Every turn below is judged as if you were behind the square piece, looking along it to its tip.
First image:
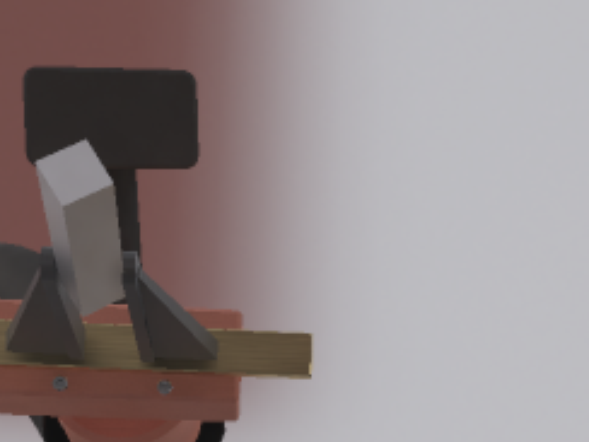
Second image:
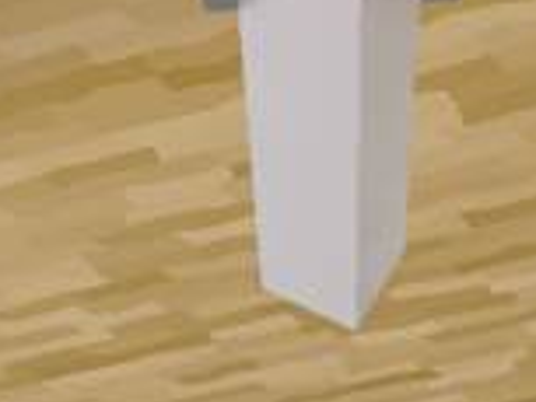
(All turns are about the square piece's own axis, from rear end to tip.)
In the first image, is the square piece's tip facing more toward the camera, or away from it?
Toward

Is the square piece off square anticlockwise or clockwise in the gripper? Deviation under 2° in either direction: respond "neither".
Clockwise

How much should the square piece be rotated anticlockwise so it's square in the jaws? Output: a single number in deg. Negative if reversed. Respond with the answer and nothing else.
+32
